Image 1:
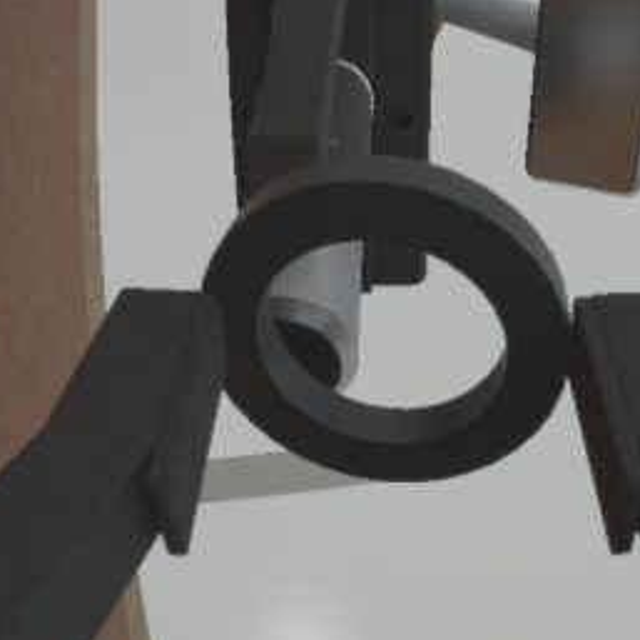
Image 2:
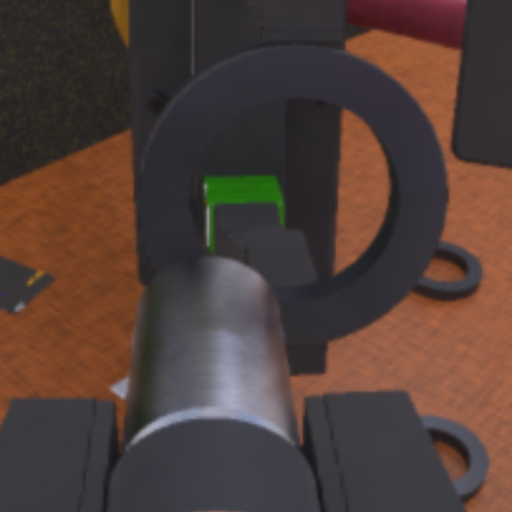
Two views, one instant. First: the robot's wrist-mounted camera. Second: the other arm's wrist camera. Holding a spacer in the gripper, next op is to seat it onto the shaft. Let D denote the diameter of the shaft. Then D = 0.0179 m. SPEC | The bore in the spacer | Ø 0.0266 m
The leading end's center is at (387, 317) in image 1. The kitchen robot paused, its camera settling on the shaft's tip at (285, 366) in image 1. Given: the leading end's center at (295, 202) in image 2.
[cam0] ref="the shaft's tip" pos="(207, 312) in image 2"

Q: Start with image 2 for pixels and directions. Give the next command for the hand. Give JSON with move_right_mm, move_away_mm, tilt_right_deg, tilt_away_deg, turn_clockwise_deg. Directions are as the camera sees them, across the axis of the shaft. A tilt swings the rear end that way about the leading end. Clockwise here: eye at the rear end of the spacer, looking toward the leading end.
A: {"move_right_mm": -12.5, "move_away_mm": 11.2, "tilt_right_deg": 2, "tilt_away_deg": -9, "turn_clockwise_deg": 0}
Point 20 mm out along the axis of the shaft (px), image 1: (270, 483)
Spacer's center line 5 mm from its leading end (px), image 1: (380, 344)
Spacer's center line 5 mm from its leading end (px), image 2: (291, 193)
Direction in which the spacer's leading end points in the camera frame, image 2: [0.12, 0.28, -0.95]
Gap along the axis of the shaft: 5.4 mm
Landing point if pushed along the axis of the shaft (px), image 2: (300, 220)
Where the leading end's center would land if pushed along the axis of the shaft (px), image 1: (387, 290)
